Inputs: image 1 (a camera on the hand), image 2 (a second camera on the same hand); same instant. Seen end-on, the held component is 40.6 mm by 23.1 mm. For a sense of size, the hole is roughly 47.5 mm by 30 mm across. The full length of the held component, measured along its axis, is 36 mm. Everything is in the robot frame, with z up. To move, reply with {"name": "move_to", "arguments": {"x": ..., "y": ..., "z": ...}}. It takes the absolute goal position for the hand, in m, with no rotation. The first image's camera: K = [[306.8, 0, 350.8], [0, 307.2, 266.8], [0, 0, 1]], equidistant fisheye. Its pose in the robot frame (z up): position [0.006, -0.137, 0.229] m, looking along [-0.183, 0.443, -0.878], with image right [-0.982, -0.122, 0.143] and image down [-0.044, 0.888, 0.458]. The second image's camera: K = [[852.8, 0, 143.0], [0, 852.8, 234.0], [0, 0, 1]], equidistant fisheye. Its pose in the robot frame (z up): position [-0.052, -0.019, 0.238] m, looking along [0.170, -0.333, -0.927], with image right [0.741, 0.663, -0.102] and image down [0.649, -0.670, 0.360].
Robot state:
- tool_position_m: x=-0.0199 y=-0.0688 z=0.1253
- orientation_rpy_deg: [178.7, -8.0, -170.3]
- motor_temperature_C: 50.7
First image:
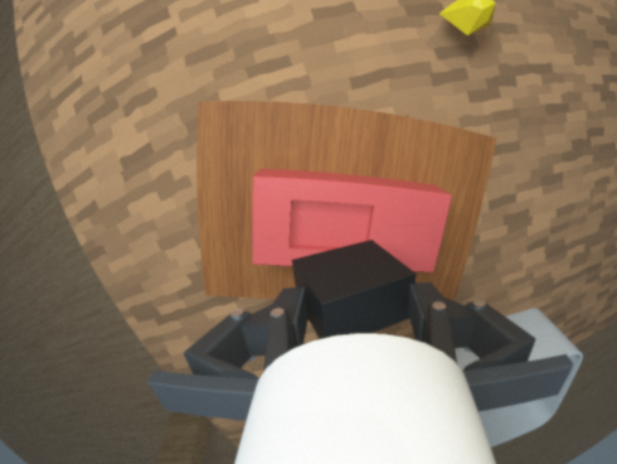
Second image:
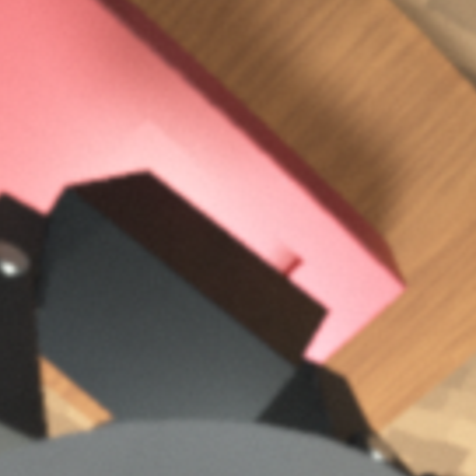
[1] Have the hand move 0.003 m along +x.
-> {"name": "move_to", "arguments": {"x": -0.0169, "y": -0.0688, "z": 0.1253}}
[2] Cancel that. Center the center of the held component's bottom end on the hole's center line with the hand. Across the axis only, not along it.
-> {"name": "move_to", "arguments": {"x": -0.0204, "y": -0.0769, "z": 0.1253}}
